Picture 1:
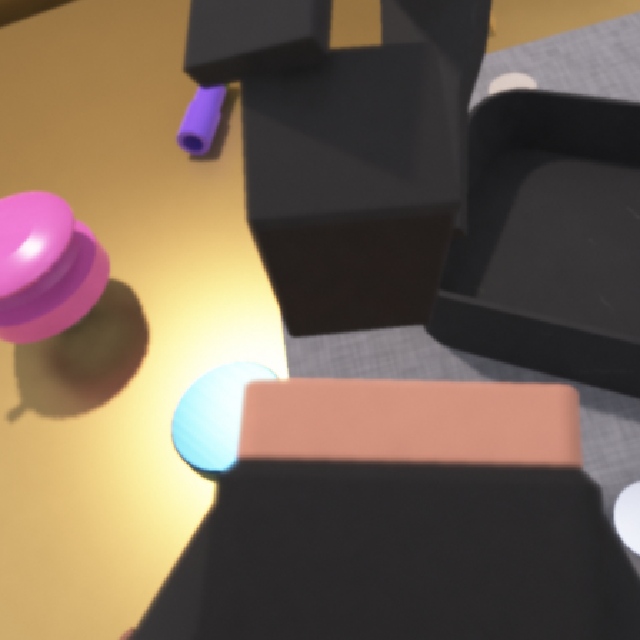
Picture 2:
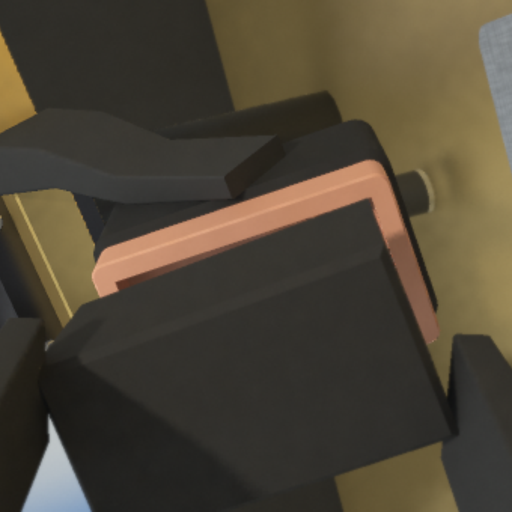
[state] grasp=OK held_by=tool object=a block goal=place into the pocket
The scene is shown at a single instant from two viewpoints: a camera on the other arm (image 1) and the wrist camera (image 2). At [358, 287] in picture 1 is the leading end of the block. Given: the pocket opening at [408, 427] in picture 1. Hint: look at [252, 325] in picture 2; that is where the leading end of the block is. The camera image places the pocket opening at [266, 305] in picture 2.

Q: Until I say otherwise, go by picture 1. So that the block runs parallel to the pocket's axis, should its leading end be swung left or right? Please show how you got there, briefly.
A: Leading end at [358, 287]
20 mm back along its center line: [345, 157]
If it were straight, that would be at [365, 157]
The difference has a component of 19.6 px left
At about 6.92 px/mm, that's 19.6 / 6.92 = 2.8 mm
Its rear end leans asin(2.8 / 20) = 8° that way, so its leading end points right
So: left

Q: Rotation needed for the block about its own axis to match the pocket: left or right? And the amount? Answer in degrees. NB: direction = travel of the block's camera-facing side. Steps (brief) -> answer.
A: Across its leading end, its midline runs from [279, 295] to [437, 279]
Matched to the pocket, that would run from [279, 296] to [437, 278]
So it's rolled about 2° right
So: left, 2 degrees

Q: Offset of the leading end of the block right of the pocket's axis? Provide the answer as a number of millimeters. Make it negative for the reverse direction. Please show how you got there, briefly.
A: Leading end at [358, 287], pocket at [408, 427]
Gap along the axis ≈ 18.4 mm
Pushed straight in, it lands at [351, 426]
Its miss has a component of 56.8 px left
Scale that way ≈ 8.04 px/mm
Offset = 56.8 / 8.04 = 7.1 mm
So: -7.1

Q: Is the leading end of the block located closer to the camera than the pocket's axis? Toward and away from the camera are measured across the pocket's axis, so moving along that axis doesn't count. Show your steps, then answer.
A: Picture 1: leading end at [358, 287], pocket at [408, 427]
Picture 2: leading end at [252, 325], pocket at [266, 305]
Let g be the gap along the axis, d the offset away from picture 1's camera, and s the offset to the right in picture 1
s ≈ -7.1 mm
In picture 1 it looks 18.1 mm out along the axis: 0.99 g - 0.16 d - 0.01 s = 18.1
In picture 2 it looks -1.9 mm across the axis (right is positive): 0.93 d + 0.36 s = -1.9
Solving: g = 18.3 mm, d = 0.7 mm
So: no

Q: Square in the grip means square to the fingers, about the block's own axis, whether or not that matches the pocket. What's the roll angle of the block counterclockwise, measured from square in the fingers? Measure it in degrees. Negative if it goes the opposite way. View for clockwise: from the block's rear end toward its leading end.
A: 24
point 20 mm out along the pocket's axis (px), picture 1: [411, 276]
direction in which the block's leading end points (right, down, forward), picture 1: [0.12, 0.92, -0.38]
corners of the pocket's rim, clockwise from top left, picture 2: [114, 282], [371, 197], [417, 328], [168, 404]
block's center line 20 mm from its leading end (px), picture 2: [242, 393]
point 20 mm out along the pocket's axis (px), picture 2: [267, 374]
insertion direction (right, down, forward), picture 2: [0.04, -0.24, 0.97]
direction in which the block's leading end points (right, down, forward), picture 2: [0.09, -0.11, 0.99]
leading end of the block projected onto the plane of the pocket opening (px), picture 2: [253, 267]

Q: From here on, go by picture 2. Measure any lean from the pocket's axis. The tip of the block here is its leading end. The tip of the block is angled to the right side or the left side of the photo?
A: It is angled to the right side.

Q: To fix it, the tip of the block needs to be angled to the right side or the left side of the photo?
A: It needs to be angled to the left side.

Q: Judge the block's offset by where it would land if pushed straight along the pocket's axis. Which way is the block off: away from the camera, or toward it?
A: toward

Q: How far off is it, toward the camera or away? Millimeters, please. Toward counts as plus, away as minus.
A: +6.8 mm
